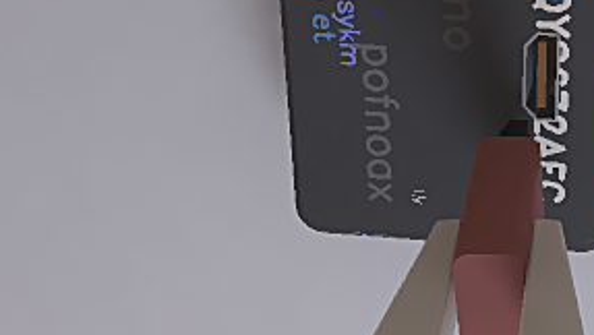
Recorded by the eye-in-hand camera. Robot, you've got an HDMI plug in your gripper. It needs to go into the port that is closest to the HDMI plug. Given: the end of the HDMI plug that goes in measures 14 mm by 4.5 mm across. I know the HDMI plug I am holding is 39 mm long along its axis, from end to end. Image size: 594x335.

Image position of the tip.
[516, 156]
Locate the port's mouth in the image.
[541, 77]
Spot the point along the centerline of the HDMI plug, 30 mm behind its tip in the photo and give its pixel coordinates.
[497, 270]
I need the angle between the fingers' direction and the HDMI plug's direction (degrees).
0°
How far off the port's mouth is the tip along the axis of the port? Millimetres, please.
1.8 mm
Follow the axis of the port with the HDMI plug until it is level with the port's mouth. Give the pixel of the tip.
[518, 151]
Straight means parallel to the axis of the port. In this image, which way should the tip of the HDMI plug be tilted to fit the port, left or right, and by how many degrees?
Right, 4 degrees
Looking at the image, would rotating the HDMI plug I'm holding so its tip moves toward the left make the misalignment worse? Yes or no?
Yes
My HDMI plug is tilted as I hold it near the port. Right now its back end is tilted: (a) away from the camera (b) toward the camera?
a
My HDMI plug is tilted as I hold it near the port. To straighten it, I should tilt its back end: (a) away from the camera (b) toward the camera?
b
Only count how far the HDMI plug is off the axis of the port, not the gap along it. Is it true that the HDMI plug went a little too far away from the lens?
Yes
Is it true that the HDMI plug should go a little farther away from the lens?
No
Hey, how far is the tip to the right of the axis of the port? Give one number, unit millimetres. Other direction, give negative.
-0.1
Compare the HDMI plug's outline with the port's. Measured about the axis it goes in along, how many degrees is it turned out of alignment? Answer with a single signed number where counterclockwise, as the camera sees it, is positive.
+3 degrees
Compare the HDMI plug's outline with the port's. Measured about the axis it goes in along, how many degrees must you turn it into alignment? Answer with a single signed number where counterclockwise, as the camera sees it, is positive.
-3 degrees
